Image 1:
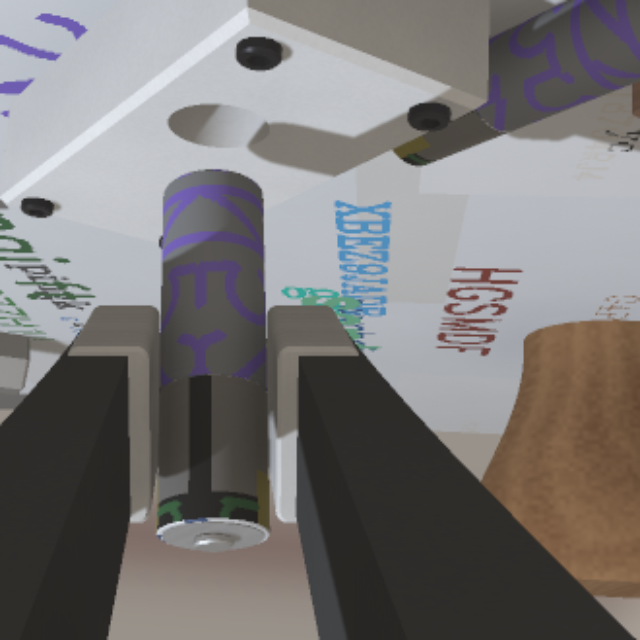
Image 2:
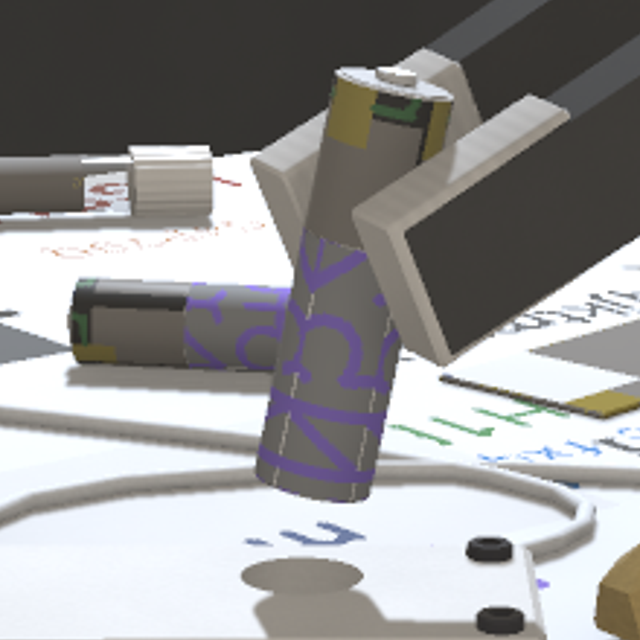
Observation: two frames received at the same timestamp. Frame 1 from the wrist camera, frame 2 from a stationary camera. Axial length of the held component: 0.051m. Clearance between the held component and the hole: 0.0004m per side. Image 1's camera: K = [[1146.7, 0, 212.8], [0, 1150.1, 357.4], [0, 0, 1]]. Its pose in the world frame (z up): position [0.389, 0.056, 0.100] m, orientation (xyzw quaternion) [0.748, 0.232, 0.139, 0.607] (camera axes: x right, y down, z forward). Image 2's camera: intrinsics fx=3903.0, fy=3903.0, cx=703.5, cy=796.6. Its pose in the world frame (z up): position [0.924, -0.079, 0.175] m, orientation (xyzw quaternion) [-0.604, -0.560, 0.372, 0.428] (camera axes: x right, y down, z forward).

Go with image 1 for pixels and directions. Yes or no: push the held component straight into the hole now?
No. Swing the held component's back end 4 degrees to the left and 11 degrees further from the camera, pivoting on its leading end. Shift the held component 1.4 mm further from the camera. Then guide it straight in.
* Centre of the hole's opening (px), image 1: (218, 126)
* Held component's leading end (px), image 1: (213, 195)
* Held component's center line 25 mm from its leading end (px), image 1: (213, 354)
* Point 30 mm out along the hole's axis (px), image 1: (203, 325)
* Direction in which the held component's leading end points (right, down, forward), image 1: [0.00, -0.91, 0.41]
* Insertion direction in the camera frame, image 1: [0.07, -0.97, 0.23]
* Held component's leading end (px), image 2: (311, 486)
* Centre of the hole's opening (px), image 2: (302, 575)
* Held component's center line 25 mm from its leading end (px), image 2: (352, 287)
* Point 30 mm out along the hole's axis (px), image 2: (300, 336)
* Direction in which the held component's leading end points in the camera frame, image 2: [-0.23, 0.93, 0.29]
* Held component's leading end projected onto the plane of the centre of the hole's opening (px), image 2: (312, 574)
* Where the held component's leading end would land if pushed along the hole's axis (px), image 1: (219, 122)
